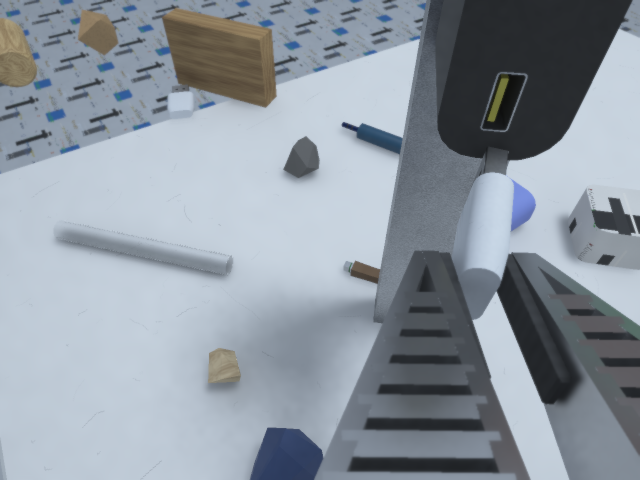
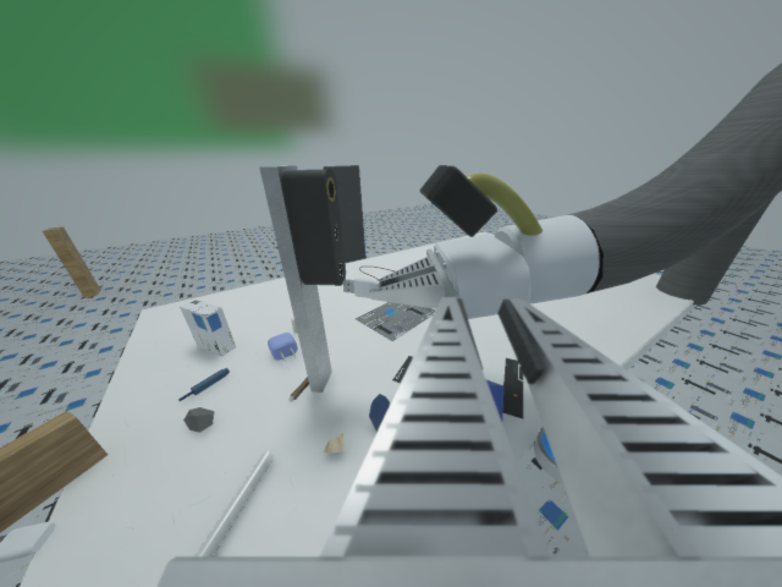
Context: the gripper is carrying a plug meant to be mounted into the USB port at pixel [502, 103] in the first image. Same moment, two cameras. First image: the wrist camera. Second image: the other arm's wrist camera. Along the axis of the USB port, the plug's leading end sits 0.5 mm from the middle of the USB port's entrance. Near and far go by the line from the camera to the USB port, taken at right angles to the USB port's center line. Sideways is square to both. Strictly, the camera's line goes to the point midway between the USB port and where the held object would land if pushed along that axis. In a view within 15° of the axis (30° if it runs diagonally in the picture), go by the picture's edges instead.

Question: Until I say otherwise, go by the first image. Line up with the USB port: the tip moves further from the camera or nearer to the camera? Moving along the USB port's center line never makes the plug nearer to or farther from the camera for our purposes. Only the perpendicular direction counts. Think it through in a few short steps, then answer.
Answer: The first image: tip at [489, 169], USB port at [502, 103]
The second image: tip at [344, 285], USB port at [341, 270]
Let g be the gap along the axis, d the offset away from the first image's camera, and s the offset to the right in the first image
s ≈ -4.6 mm
In the first image it looks 13.1 mm out along the axis: 0.56 g + 0.83 d + 0.03 s = 13.1
In the second image it looks 3.0 mm out along the axis: 0.95 g + 0.22 d + 0.22 s = 3.0
Solving: g = 0.6 mm, d = 15.5 mm
Answer: nearer
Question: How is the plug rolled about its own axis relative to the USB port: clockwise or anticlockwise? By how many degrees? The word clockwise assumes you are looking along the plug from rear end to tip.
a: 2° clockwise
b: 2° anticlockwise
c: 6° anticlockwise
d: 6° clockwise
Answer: a
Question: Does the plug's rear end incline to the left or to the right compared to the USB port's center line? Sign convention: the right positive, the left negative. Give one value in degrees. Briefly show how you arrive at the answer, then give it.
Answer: Tip at [489, 169]
30 mm back along its center line: [475, 272]
If it were straight, that would be at [503, 277]
The difference has a component of 27.0 px to the left
At about 5.84 px/mm, that's 27.0 / 5.84 = 4.6 mm
Its rear end leans asin(4.6 / 30) = 9° that way, so its tip points to the right
Answer: -9
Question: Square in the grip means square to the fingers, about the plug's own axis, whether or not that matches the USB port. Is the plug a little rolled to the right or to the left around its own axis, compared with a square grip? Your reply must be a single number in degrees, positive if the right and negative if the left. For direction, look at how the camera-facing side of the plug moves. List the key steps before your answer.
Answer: Across its tip, its midline runs from [478, 167] to [499, 171]
Square in the fingers, that would run from [478, 167] to [499, 171]
So it's rolled about 0°
Answer: 0
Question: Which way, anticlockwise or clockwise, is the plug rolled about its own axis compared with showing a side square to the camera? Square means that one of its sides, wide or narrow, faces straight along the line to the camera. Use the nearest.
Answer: clockwise
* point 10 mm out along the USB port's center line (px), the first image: [508, 134]
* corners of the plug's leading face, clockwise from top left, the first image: [487, 145], [509, 150], [490, 191], [471, 186]
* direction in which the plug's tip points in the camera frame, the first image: [0.32, -0.73, 0.61]
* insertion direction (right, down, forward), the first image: [0.15, -0.75, 0.64]
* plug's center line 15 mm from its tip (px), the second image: [358, 287]
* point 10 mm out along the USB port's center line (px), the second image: [351, 270]
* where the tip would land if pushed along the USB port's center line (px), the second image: [343, 285]
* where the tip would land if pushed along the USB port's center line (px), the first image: [489, 167]
